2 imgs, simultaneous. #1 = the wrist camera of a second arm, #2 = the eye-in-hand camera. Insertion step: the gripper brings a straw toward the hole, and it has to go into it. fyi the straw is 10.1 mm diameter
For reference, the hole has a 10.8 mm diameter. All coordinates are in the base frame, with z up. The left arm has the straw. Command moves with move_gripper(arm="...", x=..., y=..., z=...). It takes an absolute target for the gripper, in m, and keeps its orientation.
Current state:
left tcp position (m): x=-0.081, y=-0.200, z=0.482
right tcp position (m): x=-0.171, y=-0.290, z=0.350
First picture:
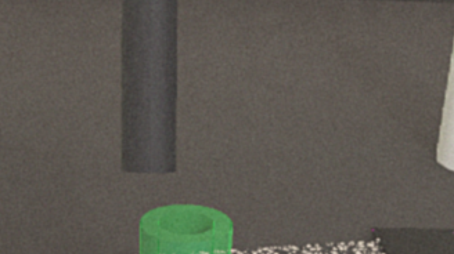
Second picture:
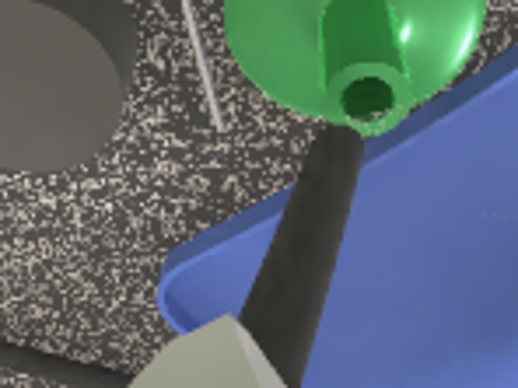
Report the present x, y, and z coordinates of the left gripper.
x=-0.081, y=-0.200, z=0.482
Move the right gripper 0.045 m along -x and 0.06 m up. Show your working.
Now at x=-0.171, y=-0.290, z=0.350
Move by x=-0.045, y=0.000, z=0.060
x: -0.171 - 0.045 = -0.216
y: -0.290 + 0.000 = -0.290
z: 0.350 + 0.060 = 0.410
Final answer: move_gripper(arm="right", x=-0.216, y=-0.290, z=0.410)
